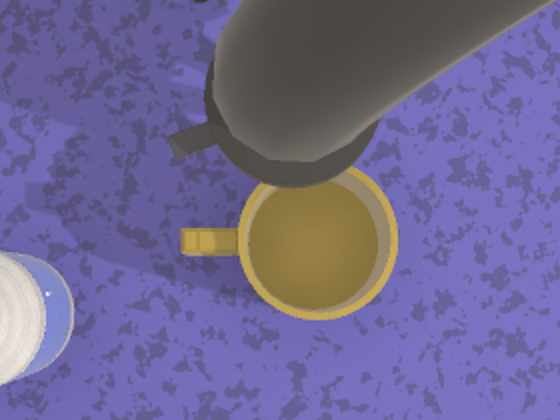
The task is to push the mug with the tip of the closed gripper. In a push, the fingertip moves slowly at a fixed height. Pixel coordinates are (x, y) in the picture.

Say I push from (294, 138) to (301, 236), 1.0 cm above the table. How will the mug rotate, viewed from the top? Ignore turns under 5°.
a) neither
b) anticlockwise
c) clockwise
a
